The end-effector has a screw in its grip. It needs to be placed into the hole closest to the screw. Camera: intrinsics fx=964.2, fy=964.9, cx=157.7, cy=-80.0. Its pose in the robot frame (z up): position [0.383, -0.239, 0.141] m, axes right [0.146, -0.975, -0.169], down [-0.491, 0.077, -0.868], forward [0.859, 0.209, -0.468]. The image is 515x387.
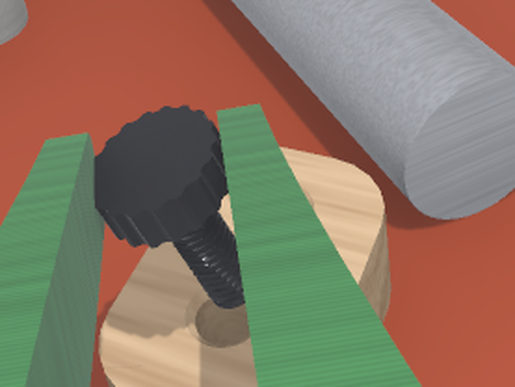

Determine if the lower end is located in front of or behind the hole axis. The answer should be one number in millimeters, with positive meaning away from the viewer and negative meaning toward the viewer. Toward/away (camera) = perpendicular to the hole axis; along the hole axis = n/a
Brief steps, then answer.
Lower end at (234, 286), hole at (224, 313)
Gap along the axis ≈ 7.7 mm
Pushed straight in, it lands at (241, 322)
Its miss has a component of 12.0 px toward the viewer
Scale that way ≈ 5.58 px/mm
Offset = 12.0 / 5.58 = 2.2 mm
Answer: -2.2
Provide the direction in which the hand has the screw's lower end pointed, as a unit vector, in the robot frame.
[0.06, -0.28, -0.96]
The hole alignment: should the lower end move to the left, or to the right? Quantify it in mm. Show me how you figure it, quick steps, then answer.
Lower end at (234, 286), hole at (224, 313)
Gap along the axis ≈ 7.7 mm
Pushed straight in, it lands at (241, 322)
Its miss has a component of 15.1 px to the right
Scale that way ≈ 6.66 px/mm
Offset = 15.1 / 6.66 = 2.3 mm
Answer: Left, 2.3 mm
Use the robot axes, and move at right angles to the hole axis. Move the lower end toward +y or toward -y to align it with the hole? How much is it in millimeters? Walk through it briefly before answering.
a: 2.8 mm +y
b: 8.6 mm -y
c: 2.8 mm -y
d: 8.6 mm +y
Move to the right ≈ -2.3 mm, along [0.24, -0.97, 0.00]
Move away from the viewer ≈ 2.2 mm, along [0.97, 0.24, 0.00]
y: -2.3 × -0.97 + 2.2 × 0.24 = 2.8 mm
Answer: a
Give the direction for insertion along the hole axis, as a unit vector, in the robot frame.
[0.00, 0.00, -1.00]
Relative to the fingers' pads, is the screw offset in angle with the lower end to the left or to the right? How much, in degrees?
Right, 16°
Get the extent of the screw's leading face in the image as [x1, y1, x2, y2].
[210, 263, 258, 309]
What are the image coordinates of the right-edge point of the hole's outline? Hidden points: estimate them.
(254, 307)
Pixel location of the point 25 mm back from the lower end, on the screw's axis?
(158, 171)
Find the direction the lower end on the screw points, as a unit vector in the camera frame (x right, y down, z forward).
[0.44, 0.78, 0.44]
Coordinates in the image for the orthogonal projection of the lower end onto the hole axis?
(217, 277)
